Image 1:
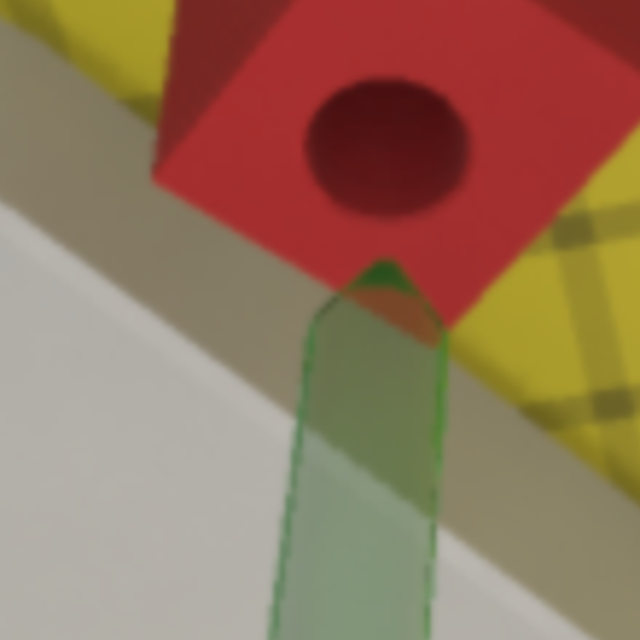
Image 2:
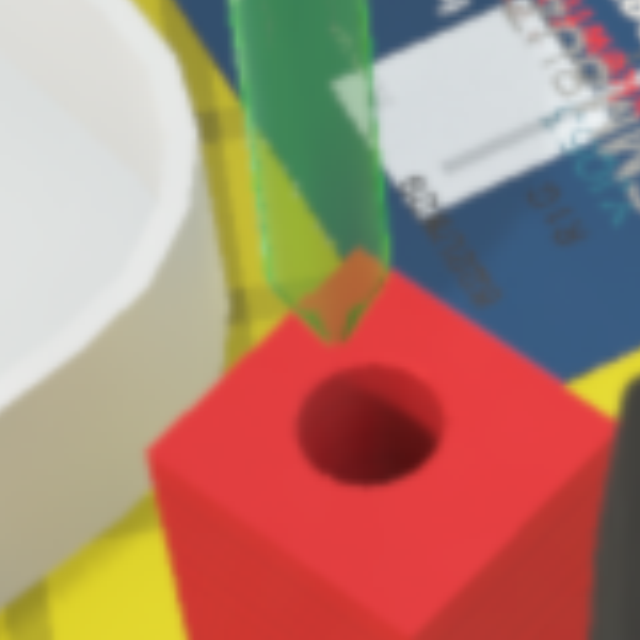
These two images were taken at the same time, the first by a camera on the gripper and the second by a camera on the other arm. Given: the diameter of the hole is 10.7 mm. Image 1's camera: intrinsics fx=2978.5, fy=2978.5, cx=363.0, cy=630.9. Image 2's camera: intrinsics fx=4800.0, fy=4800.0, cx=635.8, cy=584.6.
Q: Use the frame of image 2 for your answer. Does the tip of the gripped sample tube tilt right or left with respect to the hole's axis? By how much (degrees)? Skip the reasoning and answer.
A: 1° left
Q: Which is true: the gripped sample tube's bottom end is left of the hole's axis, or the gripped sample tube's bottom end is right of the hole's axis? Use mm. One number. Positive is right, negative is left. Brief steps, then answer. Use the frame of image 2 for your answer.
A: Tip at [335, 332], hole at [369, 421]
Gap along the axis ≈ 11.1 mm
Pushed straight in, it lands at [349, 422]
Its miss has a component of 20.6 px left
Scale that way ≈ 14.01 px/mm
Offset = 20.6 / 14.01 = 1.5 mm
So: -1.5
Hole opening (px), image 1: [386, 152]
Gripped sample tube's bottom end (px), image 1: [385, 272]
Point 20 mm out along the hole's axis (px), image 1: [379, 339]
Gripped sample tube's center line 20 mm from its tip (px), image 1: [365, 472]
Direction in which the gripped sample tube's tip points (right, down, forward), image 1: [0.06, -0.66, 0.75]
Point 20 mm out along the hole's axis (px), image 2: [345, 255]
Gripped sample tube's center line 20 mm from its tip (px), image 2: [314, 147]
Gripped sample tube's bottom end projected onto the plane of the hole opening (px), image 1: [388, 171]
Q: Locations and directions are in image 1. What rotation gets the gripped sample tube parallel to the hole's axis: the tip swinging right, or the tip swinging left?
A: Left
